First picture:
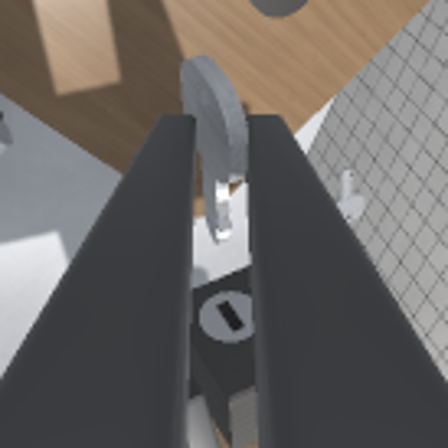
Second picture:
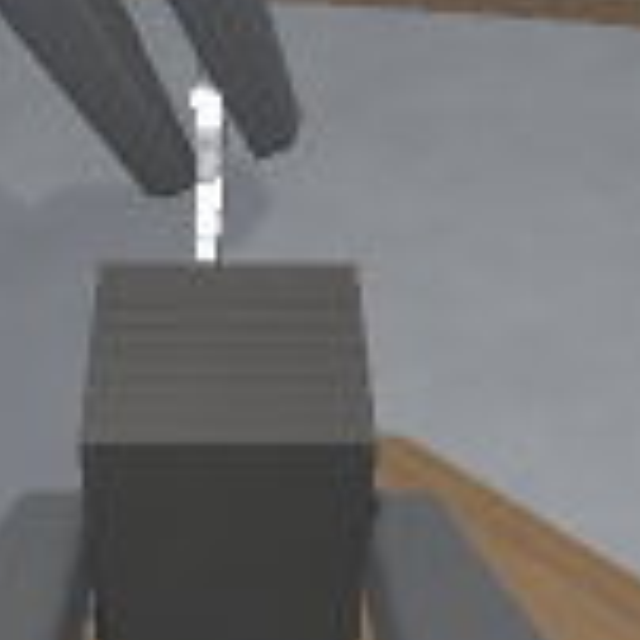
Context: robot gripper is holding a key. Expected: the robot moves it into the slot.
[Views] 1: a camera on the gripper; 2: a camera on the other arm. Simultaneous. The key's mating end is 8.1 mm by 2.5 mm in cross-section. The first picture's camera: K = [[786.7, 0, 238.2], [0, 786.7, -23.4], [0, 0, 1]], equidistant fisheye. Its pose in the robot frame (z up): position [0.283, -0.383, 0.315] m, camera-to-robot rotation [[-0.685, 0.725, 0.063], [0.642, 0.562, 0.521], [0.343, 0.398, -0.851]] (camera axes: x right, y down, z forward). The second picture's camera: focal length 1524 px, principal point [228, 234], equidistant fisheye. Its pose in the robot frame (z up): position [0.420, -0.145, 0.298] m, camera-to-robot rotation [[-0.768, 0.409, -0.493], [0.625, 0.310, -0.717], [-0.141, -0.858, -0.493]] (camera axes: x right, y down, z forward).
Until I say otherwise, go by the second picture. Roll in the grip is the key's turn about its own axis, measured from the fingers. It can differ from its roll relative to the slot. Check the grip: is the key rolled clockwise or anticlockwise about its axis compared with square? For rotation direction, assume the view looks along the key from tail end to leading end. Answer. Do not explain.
Anticlockwise

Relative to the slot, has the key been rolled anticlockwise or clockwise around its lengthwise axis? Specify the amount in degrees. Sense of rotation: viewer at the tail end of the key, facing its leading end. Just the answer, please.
3 degrees clockwise

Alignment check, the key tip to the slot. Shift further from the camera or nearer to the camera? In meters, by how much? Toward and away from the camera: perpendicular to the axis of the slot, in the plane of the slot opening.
0.0013 m nearer

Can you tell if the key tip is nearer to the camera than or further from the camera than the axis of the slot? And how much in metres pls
0.0013 m further
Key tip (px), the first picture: [219, 239]
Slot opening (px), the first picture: [230, 316]
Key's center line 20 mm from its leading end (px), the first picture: [216, 168]
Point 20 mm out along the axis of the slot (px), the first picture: [227, 262]
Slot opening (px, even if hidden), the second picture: [211, 408]
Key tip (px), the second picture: [206, 269]
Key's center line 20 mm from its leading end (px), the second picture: [210, 180]
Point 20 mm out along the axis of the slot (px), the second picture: [212, 294]
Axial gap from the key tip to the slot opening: 0.0267 m
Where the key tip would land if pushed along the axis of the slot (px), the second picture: [204, 418]
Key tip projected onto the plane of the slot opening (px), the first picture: [224, 313]
